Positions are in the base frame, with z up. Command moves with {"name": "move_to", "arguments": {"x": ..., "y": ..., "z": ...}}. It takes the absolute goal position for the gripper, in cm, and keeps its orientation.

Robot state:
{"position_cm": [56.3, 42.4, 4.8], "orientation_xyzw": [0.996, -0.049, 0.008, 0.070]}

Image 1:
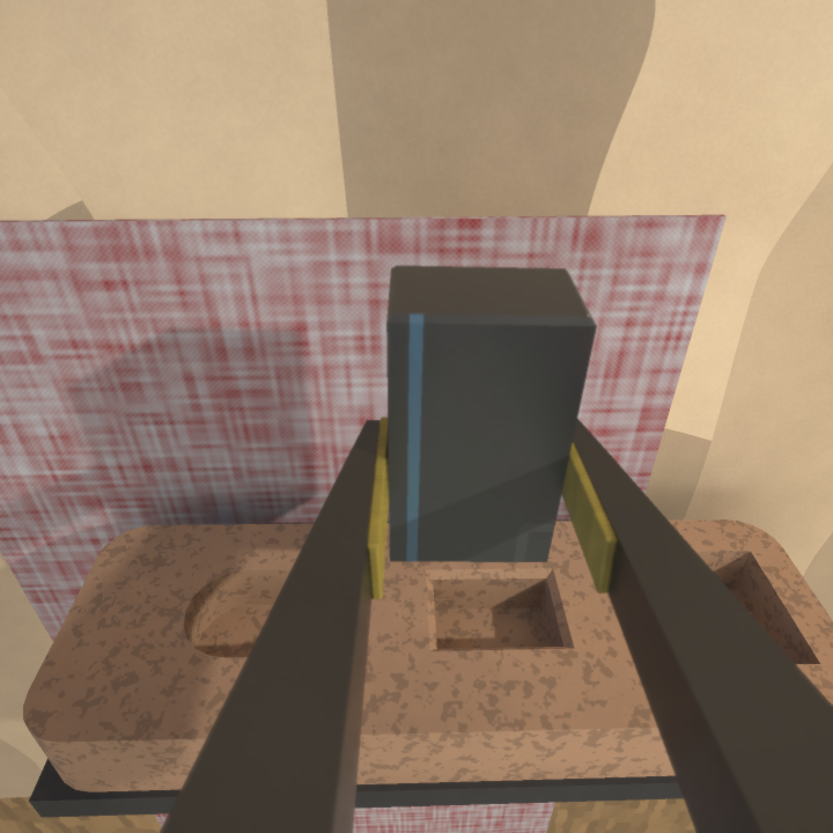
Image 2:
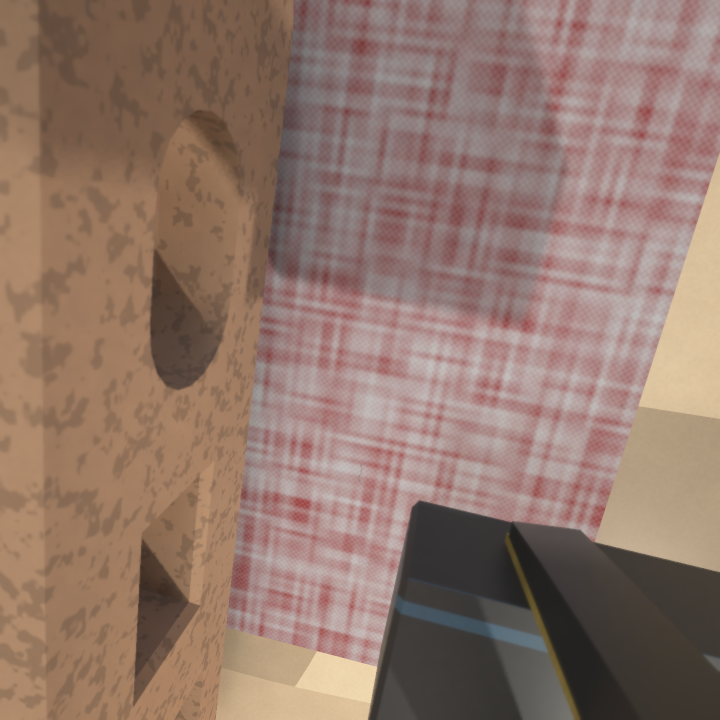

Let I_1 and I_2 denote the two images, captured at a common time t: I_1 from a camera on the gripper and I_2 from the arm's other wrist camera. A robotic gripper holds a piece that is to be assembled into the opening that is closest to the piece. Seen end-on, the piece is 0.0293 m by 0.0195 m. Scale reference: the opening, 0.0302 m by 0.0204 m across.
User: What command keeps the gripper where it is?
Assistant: {"name": "move_to", "arguments": {"x": 56.3, "y": 42.4, "z": 4.8}}
